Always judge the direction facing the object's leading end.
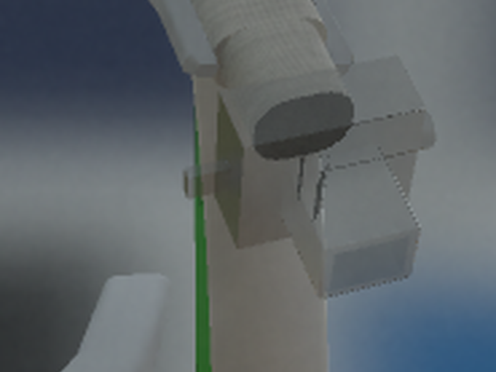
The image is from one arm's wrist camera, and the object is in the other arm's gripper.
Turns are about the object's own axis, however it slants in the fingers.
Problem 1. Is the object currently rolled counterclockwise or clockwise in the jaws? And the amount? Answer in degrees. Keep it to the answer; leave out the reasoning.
counterclockwise, 15°
